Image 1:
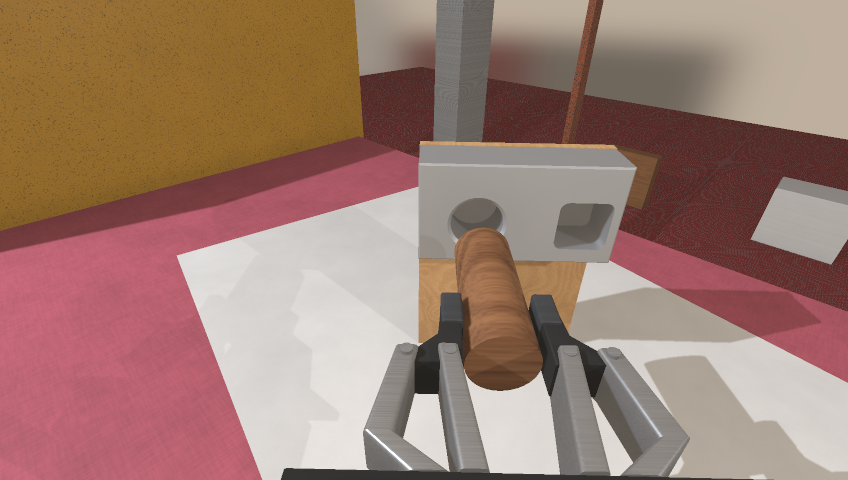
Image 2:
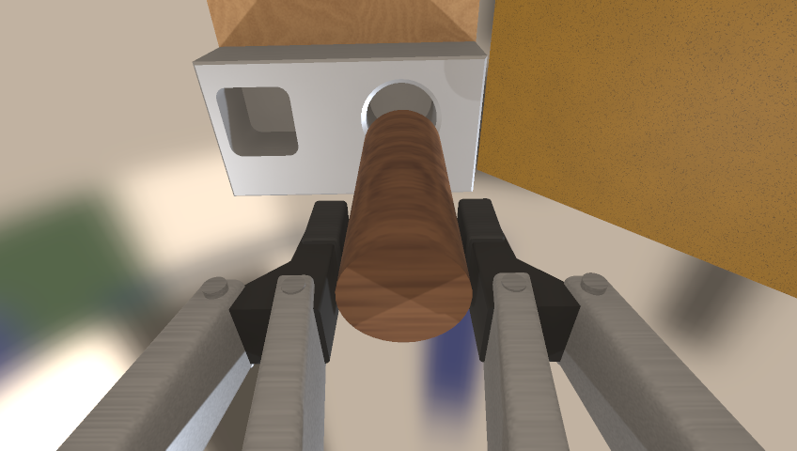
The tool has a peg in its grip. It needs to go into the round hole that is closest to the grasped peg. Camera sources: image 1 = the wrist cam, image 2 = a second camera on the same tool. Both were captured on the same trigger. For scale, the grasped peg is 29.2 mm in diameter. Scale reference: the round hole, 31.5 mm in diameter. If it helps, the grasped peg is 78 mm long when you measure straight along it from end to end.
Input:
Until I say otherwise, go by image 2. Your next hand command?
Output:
It's lined up and straight, so guide it straight in.
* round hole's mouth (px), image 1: (477, 224)
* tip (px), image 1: (481, 251)
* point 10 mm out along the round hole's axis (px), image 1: (478, 233)
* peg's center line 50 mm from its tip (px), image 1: (493, 314)
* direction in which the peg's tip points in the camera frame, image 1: [0.02, -0.52, 0.85]
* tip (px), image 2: (402, 147)
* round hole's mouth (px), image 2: (401, 120)
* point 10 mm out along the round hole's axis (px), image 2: (401, 129)
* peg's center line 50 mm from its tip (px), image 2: (402, 223)
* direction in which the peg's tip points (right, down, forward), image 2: [0.00, -0.58, 0.81]
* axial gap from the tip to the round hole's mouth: 29 mm
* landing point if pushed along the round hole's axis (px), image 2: (401, 120)
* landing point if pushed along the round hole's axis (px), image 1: (477, 224)
